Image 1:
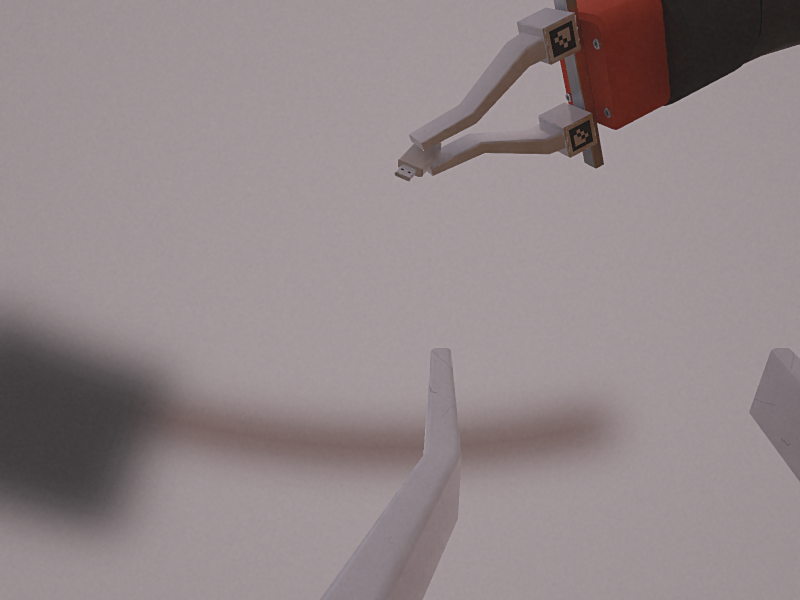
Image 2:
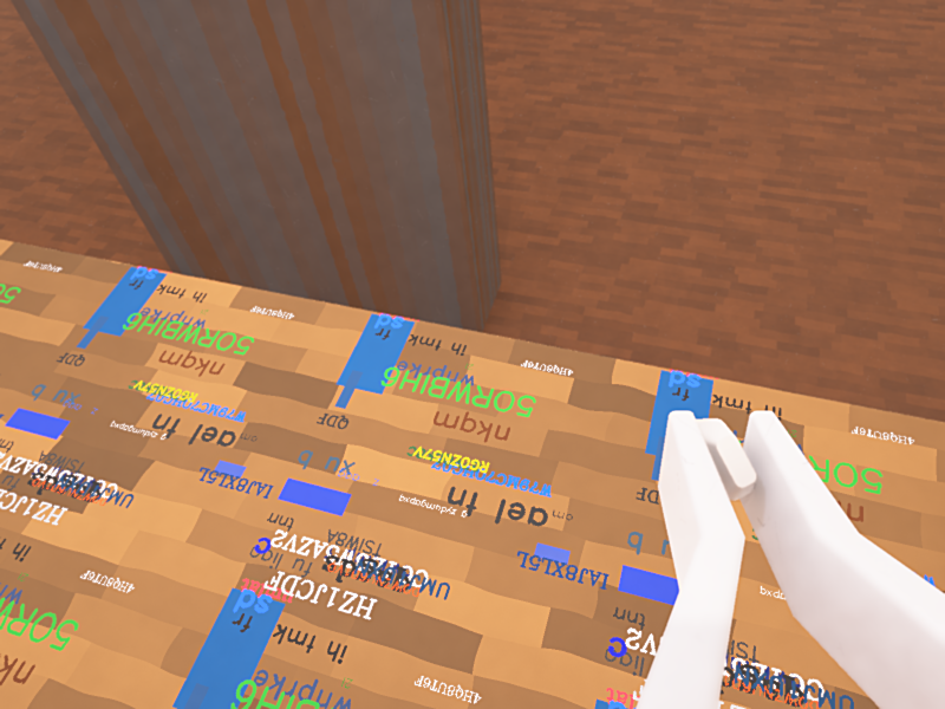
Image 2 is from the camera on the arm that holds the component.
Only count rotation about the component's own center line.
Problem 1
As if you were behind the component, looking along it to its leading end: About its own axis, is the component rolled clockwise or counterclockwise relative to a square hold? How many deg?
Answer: Counterclockwise, 26.6°

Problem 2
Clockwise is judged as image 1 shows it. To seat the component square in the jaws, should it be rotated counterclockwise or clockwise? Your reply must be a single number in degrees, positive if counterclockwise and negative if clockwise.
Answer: +26.6

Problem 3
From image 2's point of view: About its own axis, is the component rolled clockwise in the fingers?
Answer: No
